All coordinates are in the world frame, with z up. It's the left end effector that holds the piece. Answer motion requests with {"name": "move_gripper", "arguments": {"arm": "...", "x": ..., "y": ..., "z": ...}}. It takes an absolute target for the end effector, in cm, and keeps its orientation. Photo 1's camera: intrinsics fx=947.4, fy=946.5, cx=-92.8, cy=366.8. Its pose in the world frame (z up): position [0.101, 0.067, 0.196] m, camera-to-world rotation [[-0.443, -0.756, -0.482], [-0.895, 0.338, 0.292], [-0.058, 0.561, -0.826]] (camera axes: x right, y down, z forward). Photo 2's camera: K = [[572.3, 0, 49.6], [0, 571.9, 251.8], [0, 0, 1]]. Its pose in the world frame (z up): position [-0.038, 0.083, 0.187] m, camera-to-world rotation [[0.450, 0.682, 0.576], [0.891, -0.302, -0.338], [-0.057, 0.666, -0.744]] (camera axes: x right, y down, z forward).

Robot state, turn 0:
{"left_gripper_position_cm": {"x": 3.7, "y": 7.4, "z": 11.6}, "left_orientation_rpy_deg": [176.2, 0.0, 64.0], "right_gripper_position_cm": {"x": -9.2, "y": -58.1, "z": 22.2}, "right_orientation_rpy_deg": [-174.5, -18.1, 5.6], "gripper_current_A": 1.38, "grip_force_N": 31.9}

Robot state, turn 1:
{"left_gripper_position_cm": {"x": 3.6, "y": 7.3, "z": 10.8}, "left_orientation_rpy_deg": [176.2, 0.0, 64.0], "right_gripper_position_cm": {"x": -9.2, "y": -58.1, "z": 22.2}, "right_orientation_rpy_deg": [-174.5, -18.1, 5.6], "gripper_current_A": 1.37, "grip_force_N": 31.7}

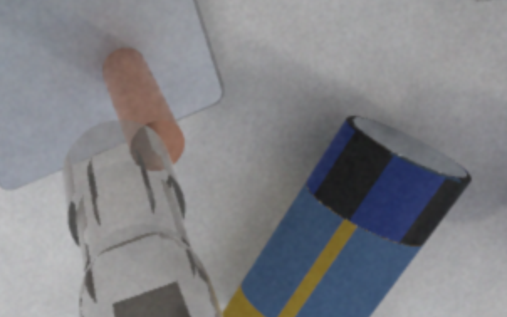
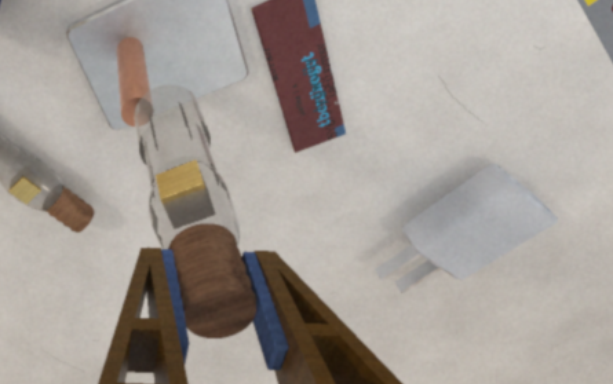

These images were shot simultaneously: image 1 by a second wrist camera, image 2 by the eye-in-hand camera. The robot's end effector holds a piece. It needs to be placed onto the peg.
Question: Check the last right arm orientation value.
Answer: [-174.5, -18.1, 5.6]
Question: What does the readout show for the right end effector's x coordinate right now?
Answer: -9.2
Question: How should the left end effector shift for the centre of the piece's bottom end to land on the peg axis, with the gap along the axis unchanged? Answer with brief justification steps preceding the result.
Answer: Now at {"x": 3.6, "y": 7.3, "z": 10.8}
Move by {"x": -0.1, "y": -0.7, "z": 0.0}
x: 3.6 - 0.1 = 3.5
y: 7.3 - 0.7 = 6.6
z: 10.8 + 0.0 = 10.8
Answer: {"name": "move_gripper", "arguments": {"arm": "left", "x": 3.5, "y": 6.6, "z": 10.8}}
